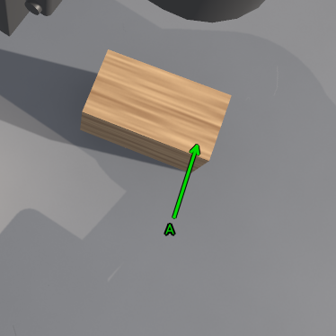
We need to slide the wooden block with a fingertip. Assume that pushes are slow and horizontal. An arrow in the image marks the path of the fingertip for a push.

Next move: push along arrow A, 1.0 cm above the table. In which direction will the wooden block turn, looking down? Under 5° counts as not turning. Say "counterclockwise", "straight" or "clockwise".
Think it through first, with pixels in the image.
The push goes from (174, 217) to (196, 146).
In the image, it goes mostly up.
The center of mass is at (151, 113).
The push's line passes right of the center of mass.
Pushing up, right of the center of mass, turns it counterclockwise.
Answer: counterclockwise
